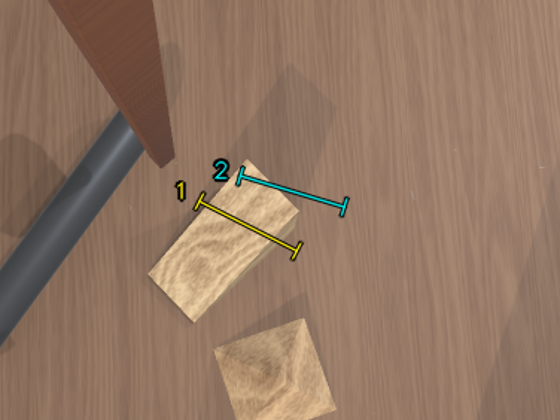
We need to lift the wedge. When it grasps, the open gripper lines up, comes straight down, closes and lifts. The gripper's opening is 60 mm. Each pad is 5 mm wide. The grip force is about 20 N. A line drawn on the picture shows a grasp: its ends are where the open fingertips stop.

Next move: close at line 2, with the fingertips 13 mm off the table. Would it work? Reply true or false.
false
